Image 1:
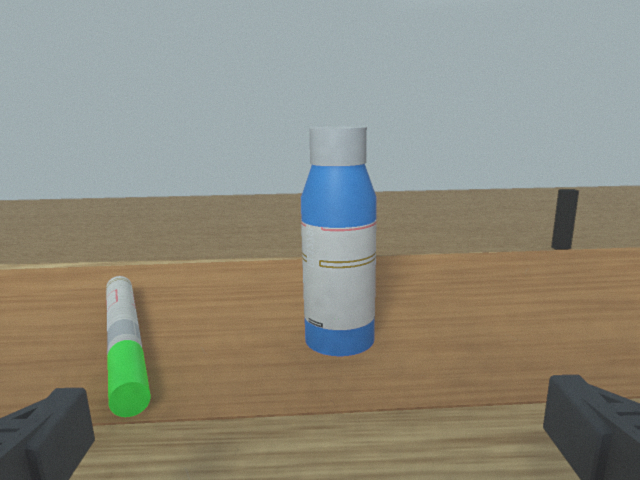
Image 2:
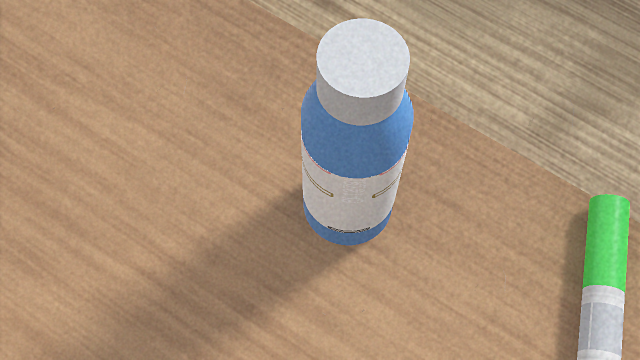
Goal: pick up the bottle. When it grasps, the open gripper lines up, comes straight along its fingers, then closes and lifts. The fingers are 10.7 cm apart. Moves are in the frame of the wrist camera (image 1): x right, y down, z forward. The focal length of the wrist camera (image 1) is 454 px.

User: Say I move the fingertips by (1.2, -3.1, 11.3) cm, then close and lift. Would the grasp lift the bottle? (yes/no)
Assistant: no

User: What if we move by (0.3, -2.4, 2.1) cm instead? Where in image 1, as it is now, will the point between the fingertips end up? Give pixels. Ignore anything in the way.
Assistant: (330, 295)

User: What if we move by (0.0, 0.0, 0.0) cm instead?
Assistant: (319, 409)

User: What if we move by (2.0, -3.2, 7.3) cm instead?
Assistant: (370, 259)

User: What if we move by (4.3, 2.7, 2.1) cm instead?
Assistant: (472, 476)

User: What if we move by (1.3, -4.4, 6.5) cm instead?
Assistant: (352, 229)

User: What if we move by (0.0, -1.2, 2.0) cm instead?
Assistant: (319, 338)

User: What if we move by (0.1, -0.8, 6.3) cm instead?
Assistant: (322, 324)
